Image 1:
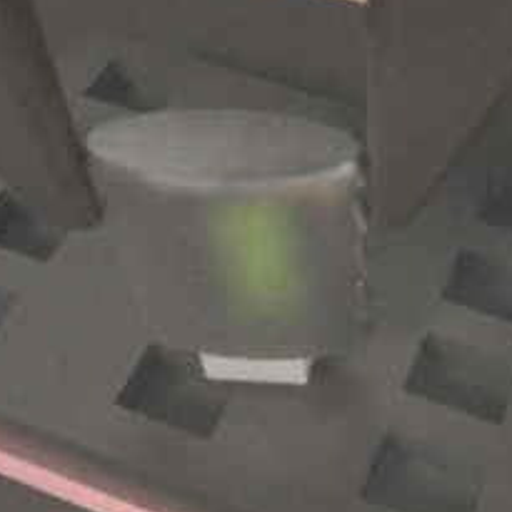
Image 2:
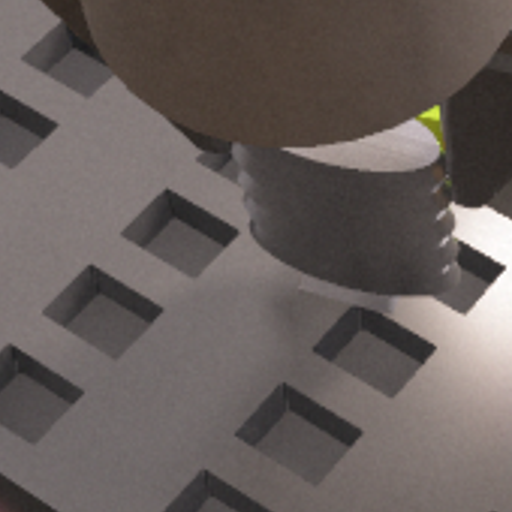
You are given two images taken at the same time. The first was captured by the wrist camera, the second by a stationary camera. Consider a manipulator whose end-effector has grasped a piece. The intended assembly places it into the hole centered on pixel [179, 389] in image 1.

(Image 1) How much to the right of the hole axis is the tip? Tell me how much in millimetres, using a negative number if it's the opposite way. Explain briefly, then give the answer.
Tip at (263, 353), hole at (179, 389)
Gap along the axis ≈ 2.0 mm
Pushed straight in, it lands at (264, 358)
Its miss has a component of 89.9 px to the right
Scale that way ≈ 5.96 px/mm
Offset = 89.9 / 5.96 = 15.1 mm
So: 15.1

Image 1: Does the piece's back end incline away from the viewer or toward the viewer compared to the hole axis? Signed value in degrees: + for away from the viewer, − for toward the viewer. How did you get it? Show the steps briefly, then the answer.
Tip at (263, 353)
30 mm back along its center line: (240, 235)
If it were straight, that would be at (247, 251)
The difference has a component of 17.9 px away from the viewer
At about 5.58 px/mm, that's 17.9 / 5.58 = 3.2 mm
Its back end leans asin(3.2 / 30) = 6° that way, so its tip points toward the viewer
So: 6

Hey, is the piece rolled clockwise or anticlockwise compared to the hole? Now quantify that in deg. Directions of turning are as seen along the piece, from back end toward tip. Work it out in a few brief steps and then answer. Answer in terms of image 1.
Across its tip, its midline runs from (216, 350) to (310, 355)
Matched to the hole, that would run from (221, 339) to (306, 366)
So it's rolled about 16° anticlockwise
So: 16° anticlockwise

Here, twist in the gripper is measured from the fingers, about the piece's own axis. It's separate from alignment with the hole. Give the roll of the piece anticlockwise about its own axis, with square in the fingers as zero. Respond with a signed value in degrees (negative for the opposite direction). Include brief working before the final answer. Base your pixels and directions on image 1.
Across its tip, its midline runs from (216, 350) to (310, 355)
Square in the fingers, that would run from (216, 353) to (310, 353)
So it's rolled about 4° clockwise
So: -4

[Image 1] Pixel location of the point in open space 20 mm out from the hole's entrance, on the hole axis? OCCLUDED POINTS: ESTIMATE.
(158, 329)

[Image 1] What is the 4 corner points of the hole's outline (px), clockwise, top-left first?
(151, 342), (243, 375), (209, 440), (113, 403)

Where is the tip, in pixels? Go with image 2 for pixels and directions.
(358, 275)

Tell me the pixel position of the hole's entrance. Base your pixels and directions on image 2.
(446, 268)

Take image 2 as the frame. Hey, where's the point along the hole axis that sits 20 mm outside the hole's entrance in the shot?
(437, 198)

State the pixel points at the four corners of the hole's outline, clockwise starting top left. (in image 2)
(427, 221), (508, 266), (465, 316), (383, 269)

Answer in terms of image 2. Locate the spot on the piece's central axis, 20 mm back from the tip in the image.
(348, 216)

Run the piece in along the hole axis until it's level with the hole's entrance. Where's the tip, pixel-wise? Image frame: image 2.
(360, 281)

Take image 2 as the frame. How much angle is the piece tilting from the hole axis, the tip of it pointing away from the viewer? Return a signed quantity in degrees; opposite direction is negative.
6

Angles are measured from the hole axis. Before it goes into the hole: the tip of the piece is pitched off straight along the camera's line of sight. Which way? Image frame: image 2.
Away from the lens

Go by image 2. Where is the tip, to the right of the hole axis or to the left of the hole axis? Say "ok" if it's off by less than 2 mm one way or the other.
left

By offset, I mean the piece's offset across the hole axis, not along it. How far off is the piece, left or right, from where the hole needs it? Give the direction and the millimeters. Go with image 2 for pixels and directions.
15.2 mm left
